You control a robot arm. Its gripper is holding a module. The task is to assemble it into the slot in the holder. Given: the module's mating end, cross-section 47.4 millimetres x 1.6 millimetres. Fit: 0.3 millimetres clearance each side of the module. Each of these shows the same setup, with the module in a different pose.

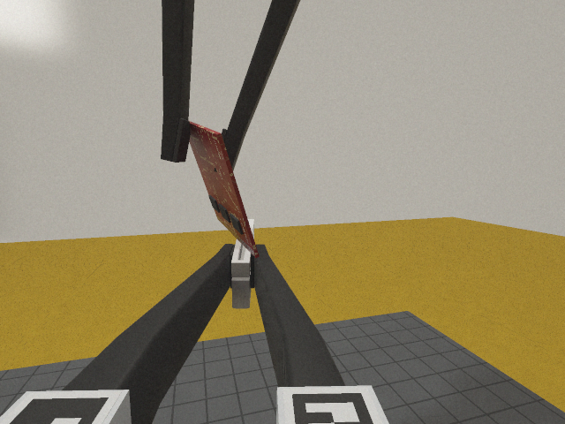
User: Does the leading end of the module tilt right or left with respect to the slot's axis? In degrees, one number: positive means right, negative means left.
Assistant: 15
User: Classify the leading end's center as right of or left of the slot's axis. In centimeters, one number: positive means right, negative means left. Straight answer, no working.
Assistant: -0.41
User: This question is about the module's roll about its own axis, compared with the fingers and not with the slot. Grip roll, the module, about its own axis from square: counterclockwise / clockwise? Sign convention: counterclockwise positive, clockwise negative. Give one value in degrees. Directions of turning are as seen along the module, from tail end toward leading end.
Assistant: 33
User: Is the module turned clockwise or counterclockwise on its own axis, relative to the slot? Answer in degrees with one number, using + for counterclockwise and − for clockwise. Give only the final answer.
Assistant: 28
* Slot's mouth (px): (244, 237)
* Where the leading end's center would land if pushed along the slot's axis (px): (236, 238)
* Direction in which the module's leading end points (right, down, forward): [0.20, 0.84, 0.50]

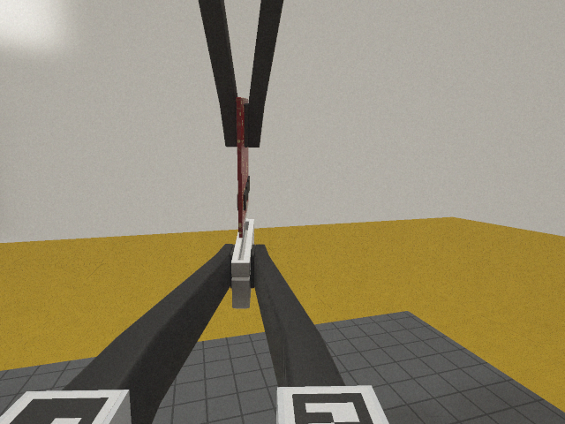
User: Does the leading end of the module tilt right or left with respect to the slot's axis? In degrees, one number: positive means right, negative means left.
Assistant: 0
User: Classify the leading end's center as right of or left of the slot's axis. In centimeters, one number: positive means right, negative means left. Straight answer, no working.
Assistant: 0.00
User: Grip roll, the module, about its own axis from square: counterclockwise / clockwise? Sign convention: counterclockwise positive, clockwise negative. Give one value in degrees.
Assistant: 0
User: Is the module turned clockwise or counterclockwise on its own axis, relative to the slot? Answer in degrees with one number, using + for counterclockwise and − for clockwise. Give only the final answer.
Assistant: 0
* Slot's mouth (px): (244, 237)
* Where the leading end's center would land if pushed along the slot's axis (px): (244, 237)
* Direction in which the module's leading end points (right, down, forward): [-0.03, 0.94, 0.33]

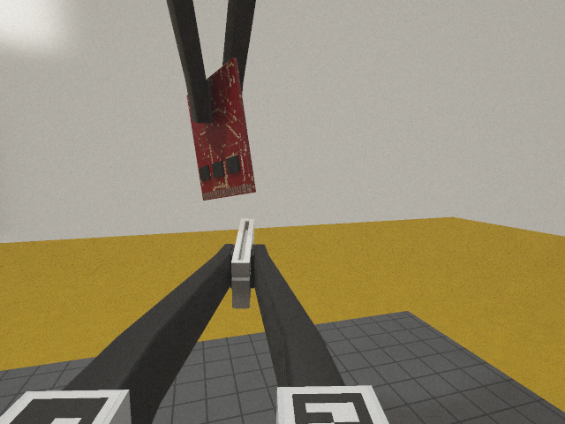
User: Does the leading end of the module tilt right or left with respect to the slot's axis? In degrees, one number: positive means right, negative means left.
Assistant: 7
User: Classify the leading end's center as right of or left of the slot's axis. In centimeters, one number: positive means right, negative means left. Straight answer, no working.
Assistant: -0.84
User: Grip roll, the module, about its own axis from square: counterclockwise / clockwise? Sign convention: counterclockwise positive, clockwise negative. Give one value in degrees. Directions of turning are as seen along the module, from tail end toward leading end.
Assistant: 17
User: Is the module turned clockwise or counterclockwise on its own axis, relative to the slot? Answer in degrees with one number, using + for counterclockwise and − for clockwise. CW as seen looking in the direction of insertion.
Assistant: 38
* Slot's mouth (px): (244, 237)
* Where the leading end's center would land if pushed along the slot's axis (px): (227, 237)
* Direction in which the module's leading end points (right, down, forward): [0.14, 0.99, 0.06]

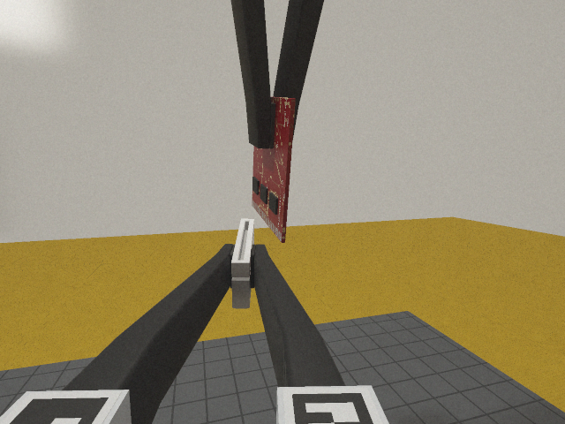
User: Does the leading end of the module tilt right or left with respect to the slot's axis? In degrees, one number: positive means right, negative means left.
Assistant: -2
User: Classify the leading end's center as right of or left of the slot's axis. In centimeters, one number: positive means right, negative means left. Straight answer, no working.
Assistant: 1.06
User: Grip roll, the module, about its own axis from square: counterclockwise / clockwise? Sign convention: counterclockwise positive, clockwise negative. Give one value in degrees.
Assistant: 0
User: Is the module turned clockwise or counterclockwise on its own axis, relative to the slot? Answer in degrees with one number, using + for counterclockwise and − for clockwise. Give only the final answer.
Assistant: 17
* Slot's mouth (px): (244, 237)
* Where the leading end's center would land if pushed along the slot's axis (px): (265, 242)
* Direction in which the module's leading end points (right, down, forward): [-0.06, 0.94, 0.34]

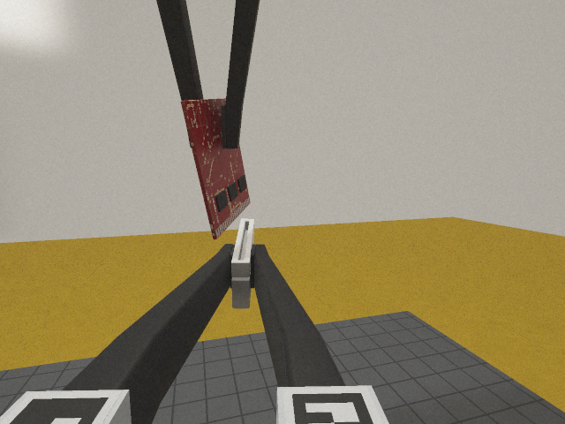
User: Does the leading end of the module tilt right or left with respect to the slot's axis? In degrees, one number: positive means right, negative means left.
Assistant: 10
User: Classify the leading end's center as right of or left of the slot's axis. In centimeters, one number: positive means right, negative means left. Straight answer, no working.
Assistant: -0.48
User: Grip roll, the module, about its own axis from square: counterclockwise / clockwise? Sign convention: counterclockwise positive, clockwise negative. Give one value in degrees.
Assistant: -17
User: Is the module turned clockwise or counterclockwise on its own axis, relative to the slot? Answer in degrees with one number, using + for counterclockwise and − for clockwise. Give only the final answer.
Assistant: -15
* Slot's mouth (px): (244, 237)
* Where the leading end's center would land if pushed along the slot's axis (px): (234, 237)
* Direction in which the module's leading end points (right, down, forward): [0.14, 0.93, 0.32]

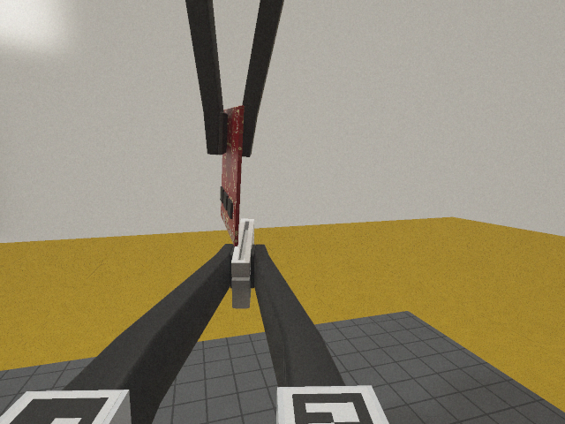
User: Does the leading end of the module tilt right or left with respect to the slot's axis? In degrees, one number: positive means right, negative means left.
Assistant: -3
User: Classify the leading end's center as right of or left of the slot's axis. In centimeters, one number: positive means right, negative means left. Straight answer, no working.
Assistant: -0.79
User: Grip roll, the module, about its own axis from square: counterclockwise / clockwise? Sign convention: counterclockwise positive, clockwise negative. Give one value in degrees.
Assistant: 15
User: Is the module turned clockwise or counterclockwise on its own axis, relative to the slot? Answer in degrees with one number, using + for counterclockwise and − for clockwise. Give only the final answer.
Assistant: 15
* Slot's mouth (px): (244, 237)
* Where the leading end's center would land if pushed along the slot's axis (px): (228, 240)
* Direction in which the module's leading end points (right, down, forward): [-0.08, 0.97, 0.25]

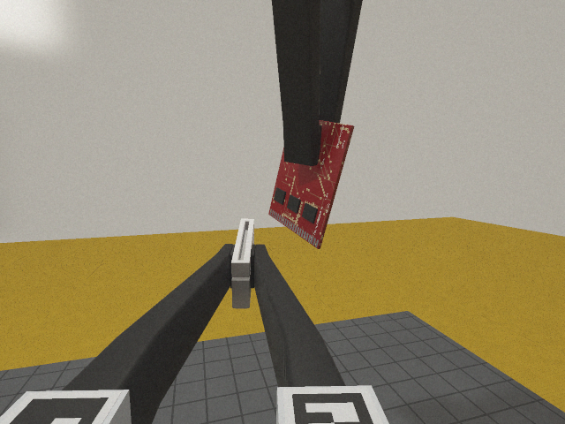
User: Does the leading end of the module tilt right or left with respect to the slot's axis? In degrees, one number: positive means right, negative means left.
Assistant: -11
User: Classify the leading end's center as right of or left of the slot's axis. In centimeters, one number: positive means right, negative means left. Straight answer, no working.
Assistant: 2.38
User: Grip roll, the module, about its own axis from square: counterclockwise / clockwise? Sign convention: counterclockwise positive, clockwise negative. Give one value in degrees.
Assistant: -21
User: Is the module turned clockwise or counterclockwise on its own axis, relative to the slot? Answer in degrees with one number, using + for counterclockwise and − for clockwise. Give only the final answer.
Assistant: 28
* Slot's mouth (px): (244, 237)
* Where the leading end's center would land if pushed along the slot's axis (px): (291, 234)
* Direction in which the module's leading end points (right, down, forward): [-0.23, 0.94, 0.24]

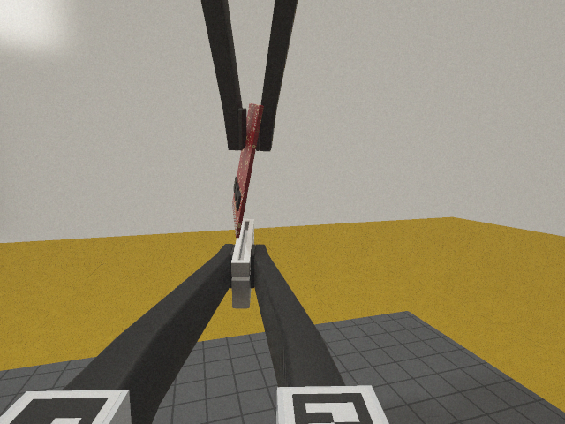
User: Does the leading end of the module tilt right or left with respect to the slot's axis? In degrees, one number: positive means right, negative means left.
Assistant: -10
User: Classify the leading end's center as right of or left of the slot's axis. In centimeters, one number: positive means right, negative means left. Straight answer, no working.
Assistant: -0.46
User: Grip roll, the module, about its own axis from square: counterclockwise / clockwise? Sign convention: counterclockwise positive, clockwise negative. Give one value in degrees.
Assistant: 11
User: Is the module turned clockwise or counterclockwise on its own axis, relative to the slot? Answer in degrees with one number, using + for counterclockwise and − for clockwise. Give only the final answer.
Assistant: 8
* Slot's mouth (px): (244, 237)
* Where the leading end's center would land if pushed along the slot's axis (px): (235, 234)
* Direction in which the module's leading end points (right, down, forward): [-0.21, 0.93, 0.30]
